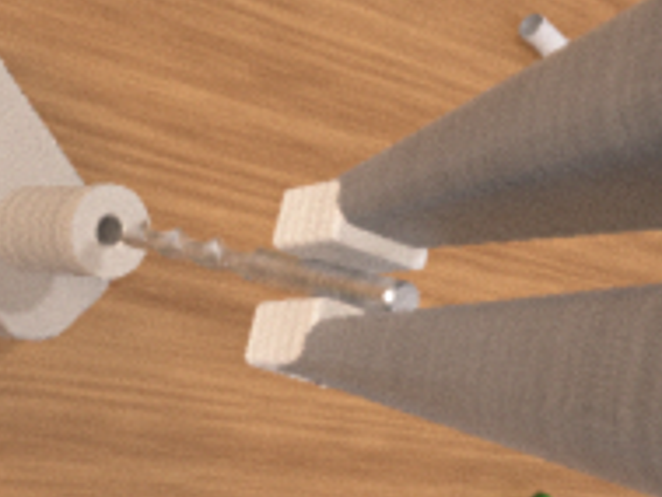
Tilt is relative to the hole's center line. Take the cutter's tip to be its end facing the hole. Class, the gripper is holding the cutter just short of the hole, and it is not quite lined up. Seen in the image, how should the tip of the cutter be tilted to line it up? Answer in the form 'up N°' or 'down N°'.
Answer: down 6°

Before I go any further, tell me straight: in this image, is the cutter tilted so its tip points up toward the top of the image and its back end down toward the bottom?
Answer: Yes

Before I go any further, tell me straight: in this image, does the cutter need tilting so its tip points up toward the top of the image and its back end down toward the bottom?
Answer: No

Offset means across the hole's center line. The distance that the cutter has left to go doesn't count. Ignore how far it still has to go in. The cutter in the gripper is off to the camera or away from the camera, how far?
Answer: To the camera, 1.0 mm.

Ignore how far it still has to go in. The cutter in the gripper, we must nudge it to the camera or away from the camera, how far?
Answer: Away from the camera, 1.0 mm.

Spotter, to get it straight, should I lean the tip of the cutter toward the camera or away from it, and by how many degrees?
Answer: Toward the camera, 9°
